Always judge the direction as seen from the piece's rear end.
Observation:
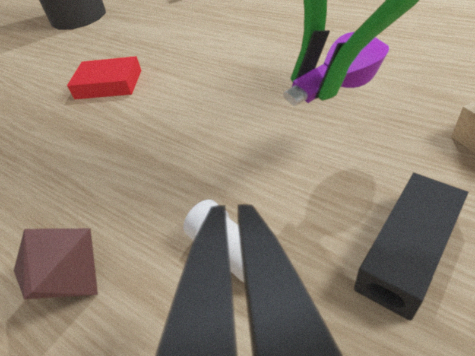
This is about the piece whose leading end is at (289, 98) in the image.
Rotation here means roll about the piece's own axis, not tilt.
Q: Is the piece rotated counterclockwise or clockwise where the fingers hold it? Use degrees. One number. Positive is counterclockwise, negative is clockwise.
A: 8
